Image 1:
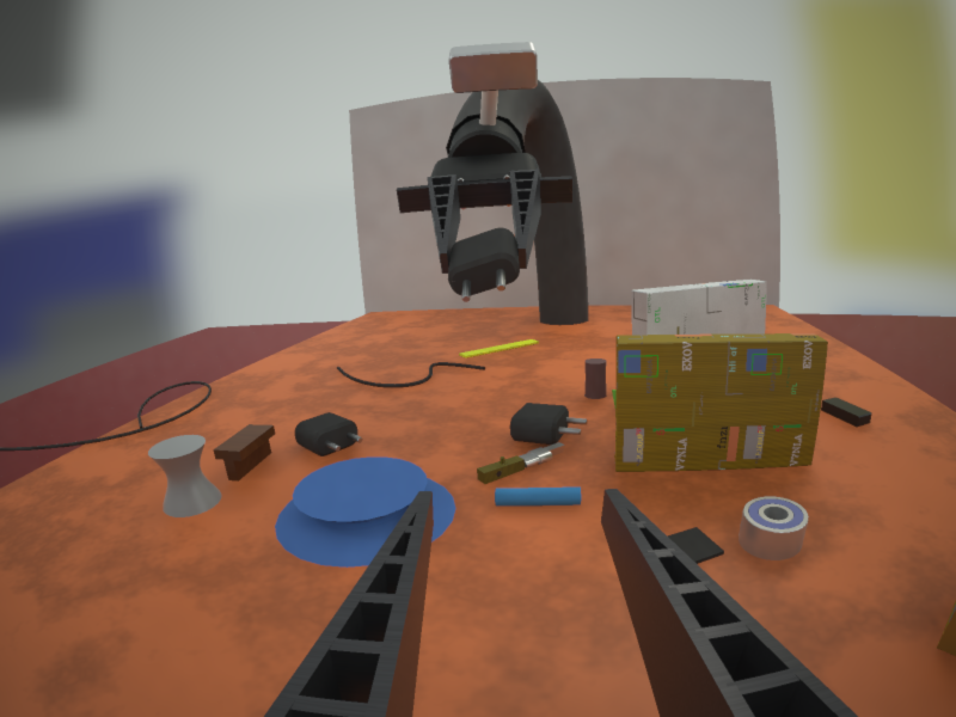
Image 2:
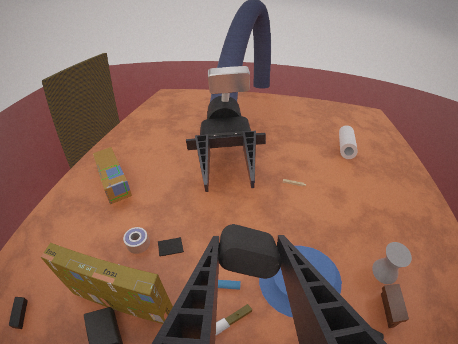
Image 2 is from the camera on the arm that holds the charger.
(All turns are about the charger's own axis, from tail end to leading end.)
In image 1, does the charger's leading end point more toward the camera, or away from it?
Toward
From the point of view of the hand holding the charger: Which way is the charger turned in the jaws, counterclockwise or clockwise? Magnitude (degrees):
17° clockwise
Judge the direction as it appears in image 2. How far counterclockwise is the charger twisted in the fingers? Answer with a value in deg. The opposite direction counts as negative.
-17
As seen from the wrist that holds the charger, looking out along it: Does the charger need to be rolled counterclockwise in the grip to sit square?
Yes
